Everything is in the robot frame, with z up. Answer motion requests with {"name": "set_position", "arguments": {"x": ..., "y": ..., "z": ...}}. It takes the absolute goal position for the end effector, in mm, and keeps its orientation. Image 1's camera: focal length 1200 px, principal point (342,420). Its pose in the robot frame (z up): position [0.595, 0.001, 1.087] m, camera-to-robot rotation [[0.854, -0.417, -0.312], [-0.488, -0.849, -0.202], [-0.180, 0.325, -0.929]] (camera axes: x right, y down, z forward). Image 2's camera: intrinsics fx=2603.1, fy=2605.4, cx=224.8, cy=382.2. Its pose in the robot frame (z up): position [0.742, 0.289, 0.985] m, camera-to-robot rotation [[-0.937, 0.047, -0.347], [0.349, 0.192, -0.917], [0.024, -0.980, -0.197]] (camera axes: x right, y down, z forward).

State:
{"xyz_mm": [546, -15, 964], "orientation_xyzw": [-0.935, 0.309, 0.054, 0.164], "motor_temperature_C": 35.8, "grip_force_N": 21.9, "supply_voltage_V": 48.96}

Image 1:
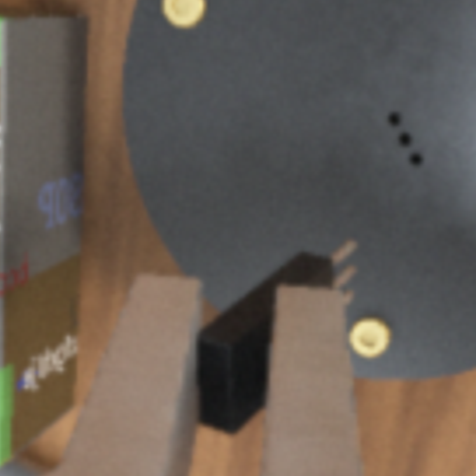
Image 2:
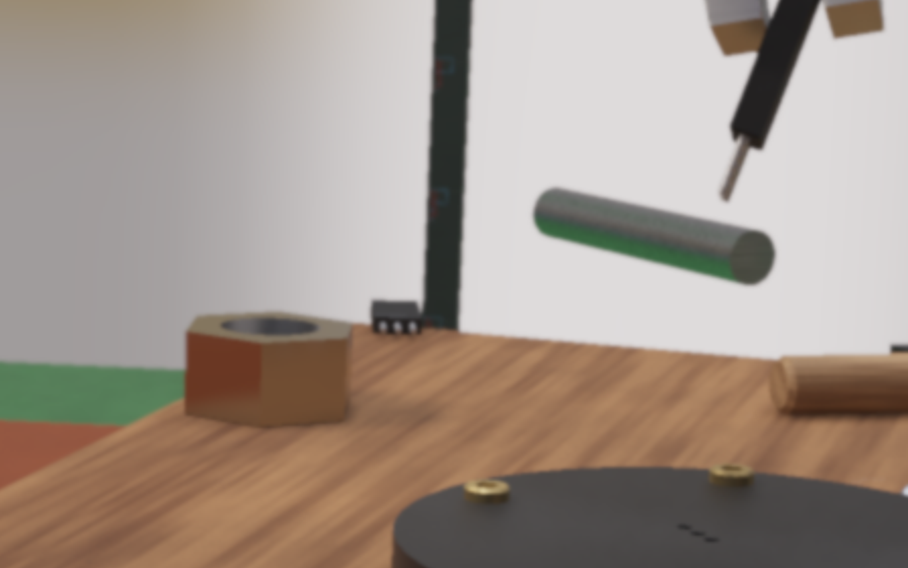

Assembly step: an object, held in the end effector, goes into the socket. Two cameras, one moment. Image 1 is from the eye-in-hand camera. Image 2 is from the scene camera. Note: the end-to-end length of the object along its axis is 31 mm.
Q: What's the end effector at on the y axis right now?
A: -15 mm

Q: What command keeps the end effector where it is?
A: {"name": "set_position", "arguments": {"x": 546, "y": -15, "z": 964}}

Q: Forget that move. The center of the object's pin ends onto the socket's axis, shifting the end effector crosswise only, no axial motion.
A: {"name": "set_position", "arguments": {"x": 552, "y": -6, "z": 964}}

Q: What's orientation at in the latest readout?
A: [-0.935, 0.309, 0.054, 0.164]
